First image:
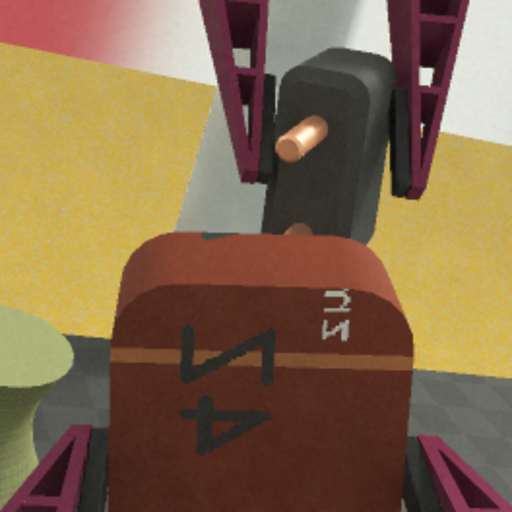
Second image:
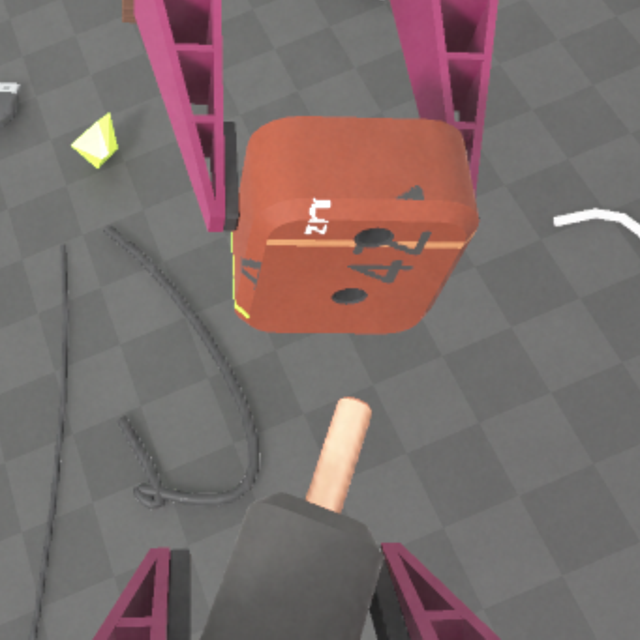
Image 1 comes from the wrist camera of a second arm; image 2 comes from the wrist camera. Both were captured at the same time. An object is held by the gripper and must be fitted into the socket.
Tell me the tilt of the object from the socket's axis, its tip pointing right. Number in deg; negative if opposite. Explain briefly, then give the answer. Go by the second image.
Tip at (347, 428)
20 mm back along its center line: (299, 574)
If it were straight, that would be at (363, 585)
The difference has a component of 62.3 px left
At about 8.15 px/mm, that's 62.3 / 8.15 = 7.6 mm
Its tail end leans asin(7.6 / 20) = 22° that way, so its tip points right
So: 22

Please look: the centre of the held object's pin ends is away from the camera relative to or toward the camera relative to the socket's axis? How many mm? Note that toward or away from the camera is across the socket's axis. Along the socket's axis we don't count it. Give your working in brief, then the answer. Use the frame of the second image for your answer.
The second image: tip at (347, 428), socket at (361, 268)
The first image: tip at (280, 207), socket at (244, 346)
Let g be the gap along the axis, d the offset away from the second image's camera, and s the offset to the right in the second image
s ≈ -4.4 mm
In the second image it looks 20.9 mm out along the axis: 0.88 g + 0.47 d + 0.01 s = 20.9
In the first image it looks 20.2 mm out along the axis: 0.48 g - 0.82 d + 0.31 s = 20.2
Solving: g = 28.8 mm, d = -9.4 mm
So: Toward, 9.4 mm

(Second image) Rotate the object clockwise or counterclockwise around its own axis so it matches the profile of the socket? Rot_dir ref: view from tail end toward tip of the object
Clockwise
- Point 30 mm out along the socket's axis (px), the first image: (236, 251)
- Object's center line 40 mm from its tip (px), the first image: (344, 148)
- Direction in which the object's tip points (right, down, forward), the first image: [-0.38, 0.14, -0.91]
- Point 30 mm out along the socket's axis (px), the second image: (383, 456)
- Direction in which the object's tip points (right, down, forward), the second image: [0.36, -0.79, 0.49]
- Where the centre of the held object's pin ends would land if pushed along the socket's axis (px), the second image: (328, 242)
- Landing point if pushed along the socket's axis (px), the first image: (297, 290)

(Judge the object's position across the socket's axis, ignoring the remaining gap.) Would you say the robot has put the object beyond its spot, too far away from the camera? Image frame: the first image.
No

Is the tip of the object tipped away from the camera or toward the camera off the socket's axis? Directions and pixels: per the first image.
Toward

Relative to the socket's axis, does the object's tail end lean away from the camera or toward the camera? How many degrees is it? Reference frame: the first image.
Away, 7°
